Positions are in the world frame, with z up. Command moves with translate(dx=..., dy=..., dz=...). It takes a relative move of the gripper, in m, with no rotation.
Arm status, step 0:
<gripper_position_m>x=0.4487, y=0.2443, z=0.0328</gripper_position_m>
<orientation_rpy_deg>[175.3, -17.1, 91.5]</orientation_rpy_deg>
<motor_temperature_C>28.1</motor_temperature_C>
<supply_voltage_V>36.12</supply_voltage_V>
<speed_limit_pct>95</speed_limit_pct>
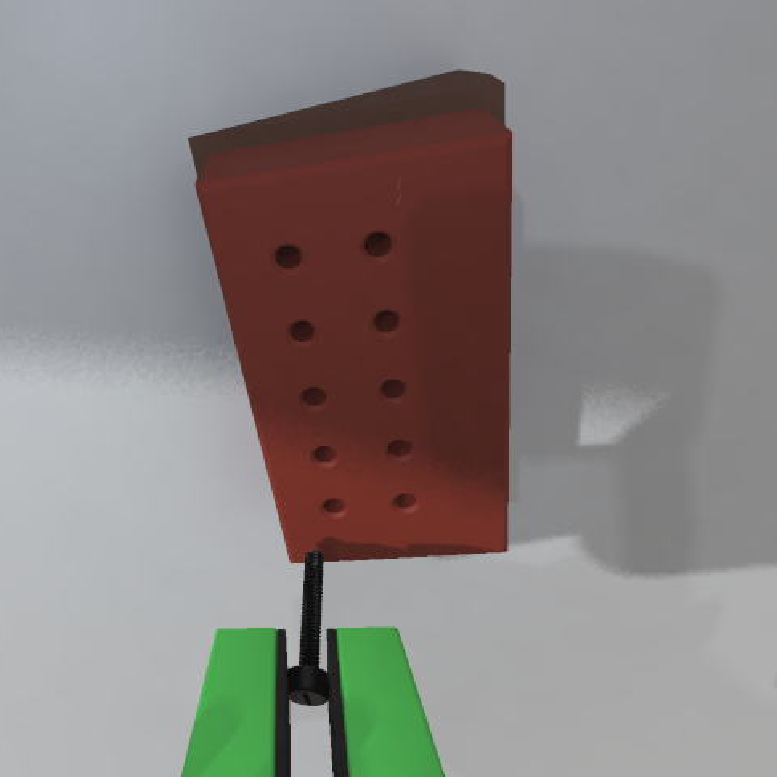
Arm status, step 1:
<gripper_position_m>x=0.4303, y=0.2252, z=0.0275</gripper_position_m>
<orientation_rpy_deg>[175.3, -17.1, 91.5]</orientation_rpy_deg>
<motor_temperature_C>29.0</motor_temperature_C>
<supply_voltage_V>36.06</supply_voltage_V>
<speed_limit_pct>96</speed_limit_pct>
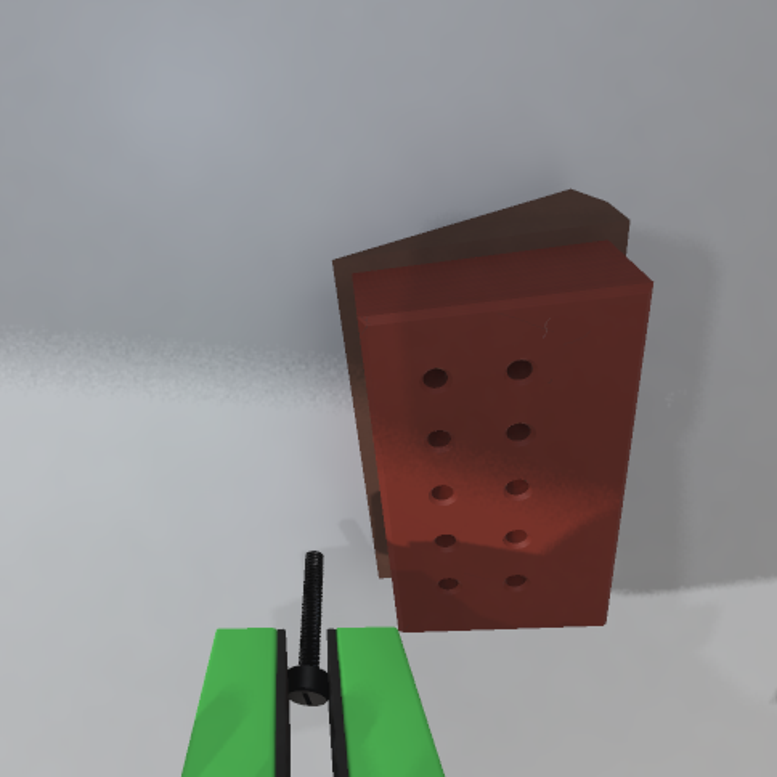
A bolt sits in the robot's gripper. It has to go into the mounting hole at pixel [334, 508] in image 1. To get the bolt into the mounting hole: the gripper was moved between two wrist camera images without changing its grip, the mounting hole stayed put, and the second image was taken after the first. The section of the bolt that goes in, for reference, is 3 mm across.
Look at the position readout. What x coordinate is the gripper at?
0.4303 m
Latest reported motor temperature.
29.0 C
